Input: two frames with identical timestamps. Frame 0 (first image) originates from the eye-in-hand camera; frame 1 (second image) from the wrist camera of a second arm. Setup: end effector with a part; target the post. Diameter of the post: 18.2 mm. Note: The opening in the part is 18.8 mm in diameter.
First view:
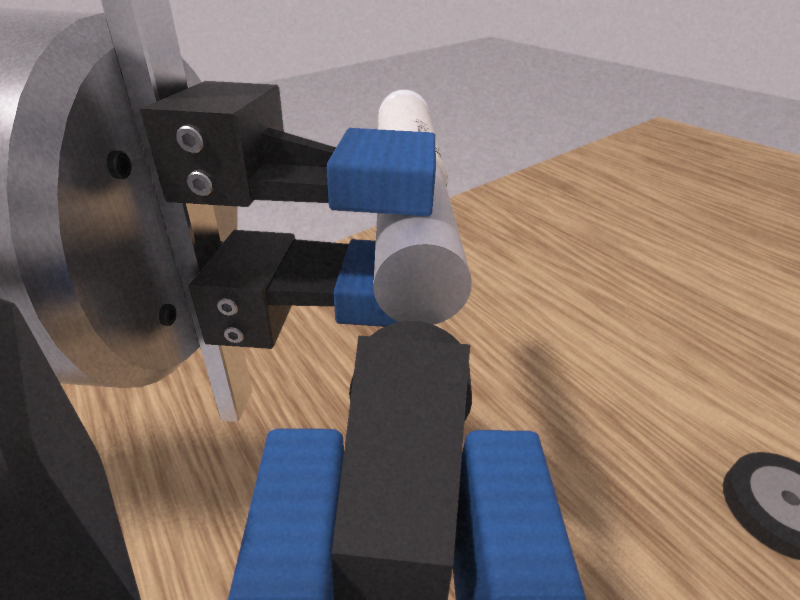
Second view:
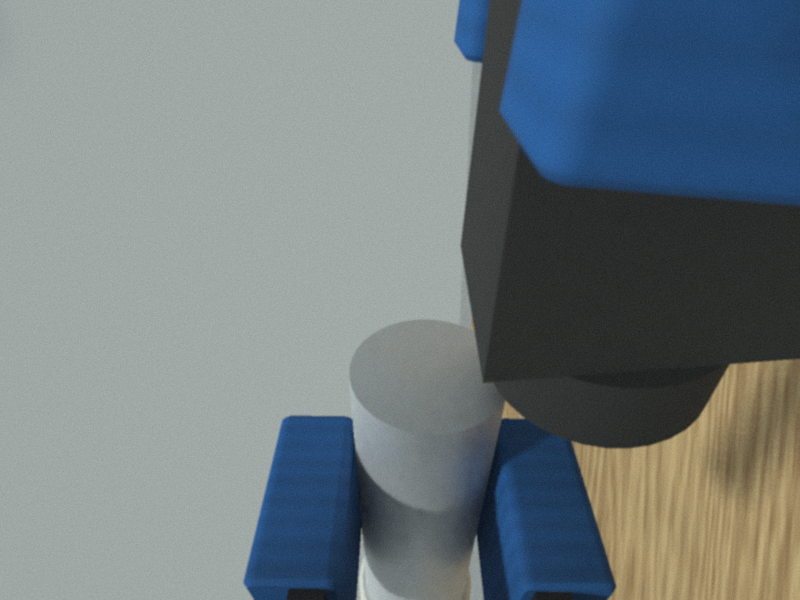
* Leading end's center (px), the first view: [413, 368]
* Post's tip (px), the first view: [422, 287]
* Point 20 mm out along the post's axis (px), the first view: [430, 361]
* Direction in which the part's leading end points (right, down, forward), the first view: [0.08, -0.46, 0.88]
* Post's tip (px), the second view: [428, 368]
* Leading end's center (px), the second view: [589, 355]
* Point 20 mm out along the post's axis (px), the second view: [438, 207]
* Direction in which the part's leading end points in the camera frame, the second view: [0.13, 0.73, 0.67]
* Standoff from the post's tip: 3 mm
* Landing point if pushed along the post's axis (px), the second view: [582, 376]
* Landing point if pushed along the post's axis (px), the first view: [412, 357]

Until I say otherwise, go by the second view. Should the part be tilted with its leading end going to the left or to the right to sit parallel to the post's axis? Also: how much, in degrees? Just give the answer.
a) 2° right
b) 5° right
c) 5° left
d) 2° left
c

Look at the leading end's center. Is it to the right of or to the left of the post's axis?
Right

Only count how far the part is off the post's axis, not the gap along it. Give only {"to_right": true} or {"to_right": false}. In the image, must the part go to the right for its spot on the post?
{"to_right": false}

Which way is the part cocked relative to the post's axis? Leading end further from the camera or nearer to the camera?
Further

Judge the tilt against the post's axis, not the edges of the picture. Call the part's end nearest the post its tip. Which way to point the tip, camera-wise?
Toward the camera.

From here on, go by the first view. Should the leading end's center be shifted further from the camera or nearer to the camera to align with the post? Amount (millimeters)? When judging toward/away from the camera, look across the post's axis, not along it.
Nearer, 17 mm
